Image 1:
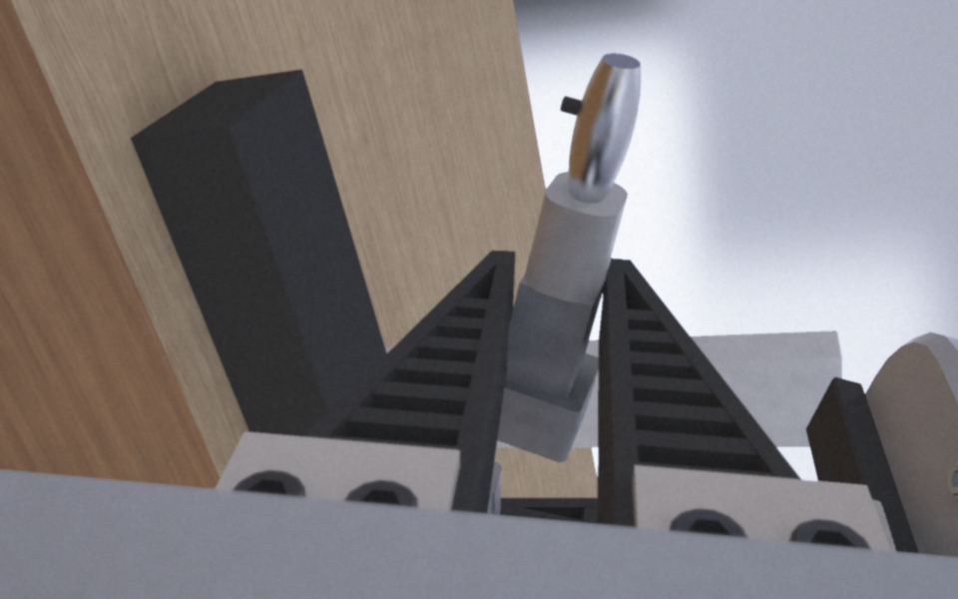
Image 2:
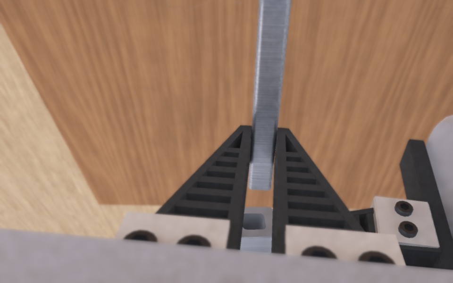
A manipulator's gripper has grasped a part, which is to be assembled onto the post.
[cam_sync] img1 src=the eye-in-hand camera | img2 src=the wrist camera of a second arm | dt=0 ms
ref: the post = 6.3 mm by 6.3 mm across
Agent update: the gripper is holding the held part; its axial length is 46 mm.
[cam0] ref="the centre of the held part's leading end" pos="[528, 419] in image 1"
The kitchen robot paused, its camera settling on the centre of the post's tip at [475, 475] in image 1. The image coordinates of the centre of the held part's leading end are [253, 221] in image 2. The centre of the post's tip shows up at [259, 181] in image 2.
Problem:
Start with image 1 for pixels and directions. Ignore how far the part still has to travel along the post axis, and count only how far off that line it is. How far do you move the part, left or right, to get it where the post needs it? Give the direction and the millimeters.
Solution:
6.6 mm left

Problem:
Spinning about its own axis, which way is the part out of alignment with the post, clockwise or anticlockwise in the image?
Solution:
It's out clockwise.

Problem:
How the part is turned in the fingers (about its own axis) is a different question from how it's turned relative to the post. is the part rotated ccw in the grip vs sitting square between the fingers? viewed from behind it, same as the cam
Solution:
no

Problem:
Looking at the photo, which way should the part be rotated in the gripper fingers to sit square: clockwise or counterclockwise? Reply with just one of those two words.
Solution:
counterclockwise

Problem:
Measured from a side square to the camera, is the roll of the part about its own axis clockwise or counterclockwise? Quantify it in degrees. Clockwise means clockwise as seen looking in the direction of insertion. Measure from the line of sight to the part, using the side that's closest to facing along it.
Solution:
Clockwise, 7.0 degrees
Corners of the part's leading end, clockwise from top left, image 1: [496, 377], [587, 408], [564, 466], [465, 430]
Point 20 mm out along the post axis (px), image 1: [477, 349]
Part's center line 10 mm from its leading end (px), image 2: [250, 246]
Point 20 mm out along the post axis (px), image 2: [256, 226]
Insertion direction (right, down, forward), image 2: [0.00, -0.75, -0.66]
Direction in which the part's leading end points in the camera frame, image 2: [0.04, -0.84, -0.54]
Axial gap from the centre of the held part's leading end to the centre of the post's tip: 9.6 mm
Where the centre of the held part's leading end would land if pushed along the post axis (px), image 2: [255, 198]
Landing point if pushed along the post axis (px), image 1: [525, 476]
